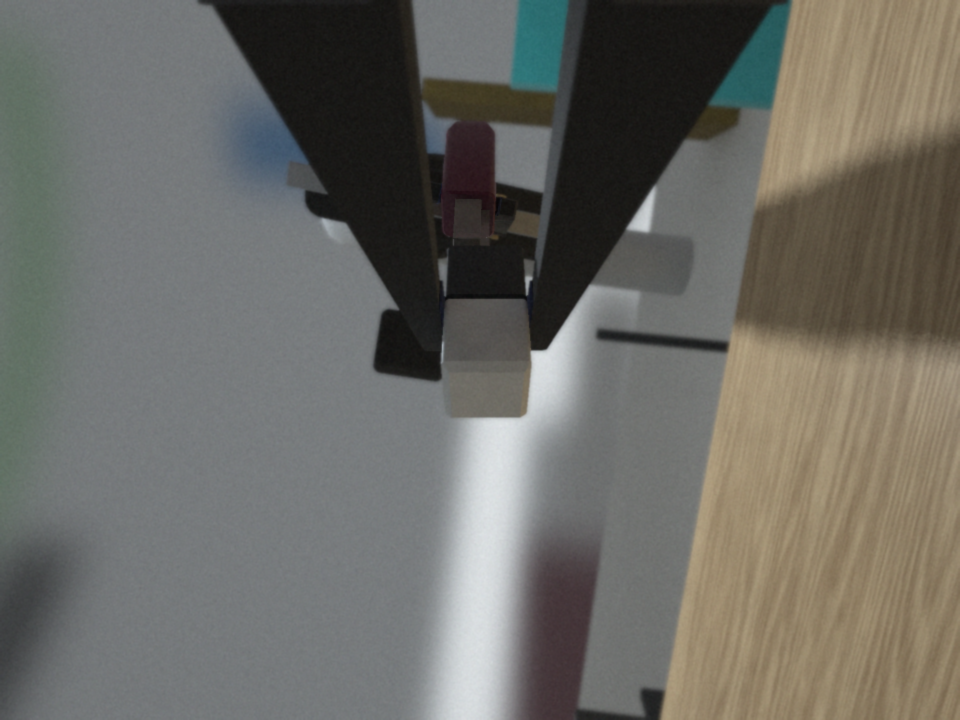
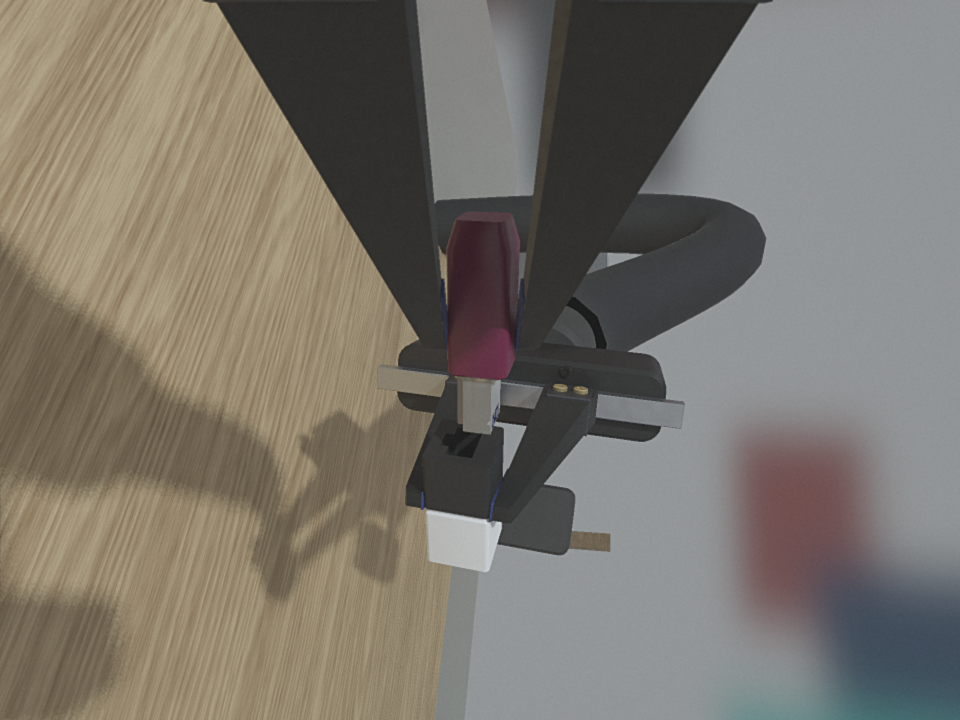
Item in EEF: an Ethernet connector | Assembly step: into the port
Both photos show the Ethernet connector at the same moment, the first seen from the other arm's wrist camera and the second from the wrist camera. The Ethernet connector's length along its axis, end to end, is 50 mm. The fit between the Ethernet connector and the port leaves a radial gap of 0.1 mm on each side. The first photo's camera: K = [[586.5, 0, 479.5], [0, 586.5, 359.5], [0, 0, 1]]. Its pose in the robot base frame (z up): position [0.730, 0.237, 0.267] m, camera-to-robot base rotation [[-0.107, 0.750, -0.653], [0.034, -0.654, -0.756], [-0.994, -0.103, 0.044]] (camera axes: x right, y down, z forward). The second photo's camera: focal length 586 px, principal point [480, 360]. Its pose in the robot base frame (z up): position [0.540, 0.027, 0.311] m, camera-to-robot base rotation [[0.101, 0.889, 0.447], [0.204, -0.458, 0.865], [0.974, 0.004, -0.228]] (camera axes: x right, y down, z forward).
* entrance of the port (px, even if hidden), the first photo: [485, 275]
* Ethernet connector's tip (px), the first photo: [466, 257]
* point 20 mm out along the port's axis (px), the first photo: [484, 224]
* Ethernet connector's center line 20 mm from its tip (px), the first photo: [468, 203]
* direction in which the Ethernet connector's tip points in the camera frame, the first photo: [-0.01, 0.81, -0.59]
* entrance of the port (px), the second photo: [464, 442]
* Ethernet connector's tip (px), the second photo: [481, 421]
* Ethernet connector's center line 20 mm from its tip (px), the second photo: [483, 346]
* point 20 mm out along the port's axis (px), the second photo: [463, 373]
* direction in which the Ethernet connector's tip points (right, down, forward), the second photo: [-0.01, 0.92, 0.39]
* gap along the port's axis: 6.9 mm
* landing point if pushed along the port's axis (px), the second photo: [481, 444]
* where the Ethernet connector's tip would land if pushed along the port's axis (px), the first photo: [466, 275]

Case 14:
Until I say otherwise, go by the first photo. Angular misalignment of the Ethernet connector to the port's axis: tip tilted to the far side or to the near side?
far side

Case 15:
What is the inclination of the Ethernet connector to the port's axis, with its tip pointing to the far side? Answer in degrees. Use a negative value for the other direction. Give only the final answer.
4.7

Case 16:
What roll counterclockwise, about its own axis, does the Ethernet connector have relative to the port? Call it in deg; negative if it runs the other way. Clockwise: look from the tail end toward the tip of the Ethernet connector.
1.1

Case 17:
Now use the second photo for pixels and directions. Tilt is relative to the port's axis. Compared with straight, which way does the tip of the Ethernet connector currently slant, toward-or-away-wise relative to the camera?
Toward the camera

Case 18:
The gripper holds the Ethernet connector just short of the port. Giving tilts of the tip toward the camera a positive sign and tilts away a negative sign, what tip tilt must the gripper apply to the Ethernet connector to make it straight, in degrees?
-4.8°
